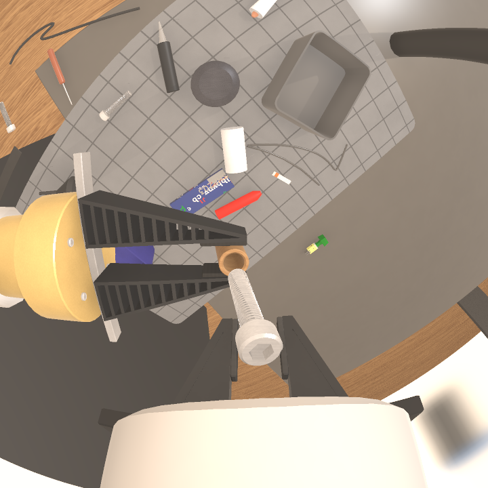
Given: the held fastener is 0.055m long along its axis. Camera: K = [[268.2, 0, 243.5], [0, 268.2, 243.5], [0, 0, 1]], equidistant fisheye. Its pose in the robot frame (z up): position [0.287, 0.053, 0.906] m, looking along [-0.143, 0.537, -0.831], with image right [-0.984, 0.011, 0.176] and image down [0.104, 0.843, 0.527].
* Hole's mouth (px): [234, 263]
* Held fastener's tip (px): [237, 276]
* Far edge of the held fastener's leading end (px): [239, 284]
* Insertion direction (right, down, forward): [-0.17, -0.36, 0.92]
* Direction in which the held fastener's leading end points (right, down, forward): [-0.17, -0.36, 0.92]
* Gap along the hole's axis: 11.3 mm
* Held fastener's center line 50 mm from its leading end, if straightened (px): [258, 343]
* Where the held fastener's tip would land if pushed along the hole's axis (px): [234, 267]
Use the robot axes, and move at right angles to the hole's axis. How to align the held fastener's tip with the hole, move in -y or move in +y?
-y
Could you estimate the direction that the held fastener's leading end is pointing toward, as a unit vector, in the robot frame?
[0.00, 0.19, -0.98]
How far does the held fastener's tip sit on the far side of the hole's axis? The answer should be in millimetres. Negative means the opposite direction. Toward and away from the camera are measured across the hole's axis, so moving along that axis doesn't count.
2.1
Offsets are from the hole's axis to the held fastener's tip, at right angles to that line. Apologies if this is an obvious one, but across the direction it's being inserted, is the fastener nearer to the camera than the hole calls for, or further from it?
further
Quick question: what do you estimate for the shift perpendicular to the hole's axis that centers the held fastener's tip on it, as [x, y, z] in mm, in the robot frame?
[-0.1, -2.1, -0.4]
